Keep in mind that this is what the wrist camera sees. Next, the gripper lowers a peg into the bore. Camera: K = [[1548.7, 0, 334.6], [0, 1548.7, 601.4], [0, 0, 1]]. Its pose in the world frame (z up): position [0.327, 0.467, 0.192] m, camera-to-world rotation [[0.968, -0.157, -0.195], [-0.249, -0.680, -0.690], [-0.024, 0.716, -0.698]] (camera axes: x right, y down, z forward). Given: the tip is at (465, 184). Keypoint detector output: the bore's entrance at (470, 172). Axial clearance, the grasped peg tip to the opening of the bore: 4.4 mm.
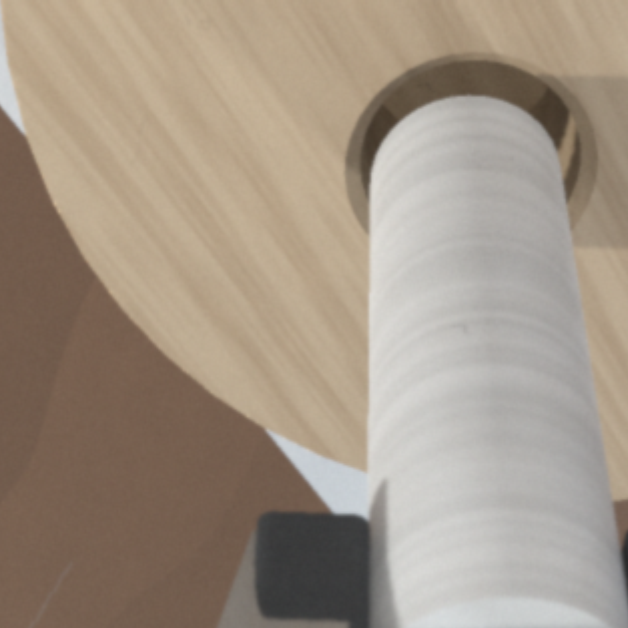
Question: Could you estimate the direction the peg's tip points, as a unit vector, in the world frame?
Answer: [0.00, 0.00, -1.00]
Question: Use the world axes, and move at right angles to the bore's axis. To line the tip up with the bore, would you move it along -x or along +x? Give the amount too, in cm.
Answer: +x, 0.05 cm
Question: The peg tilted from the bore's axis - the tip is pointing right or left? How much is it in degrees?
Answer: 0 deg
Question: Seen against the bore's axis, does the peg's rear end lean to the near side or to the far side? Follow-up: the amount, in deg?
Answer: 0 deg
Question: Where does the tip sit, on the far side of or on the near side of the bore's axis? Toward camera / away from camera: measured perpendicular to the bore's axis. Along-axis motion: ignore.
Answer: Near side
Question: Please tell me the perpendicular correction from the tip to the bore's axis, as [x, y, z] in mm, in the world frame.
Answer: [0.5, -1.3, 0.0]
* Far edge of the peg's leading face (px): (471, 264)
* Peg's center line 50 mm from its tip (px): (487, 488)
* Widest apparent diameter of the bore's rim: 223 px
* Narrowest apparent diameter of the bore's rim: 197 px
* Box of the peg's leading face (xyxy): [371, 96, 560, 264]
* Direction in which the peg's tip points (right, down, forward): [0.02, -0.72, 0.70]
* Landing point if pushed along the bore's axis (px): (464, 163)
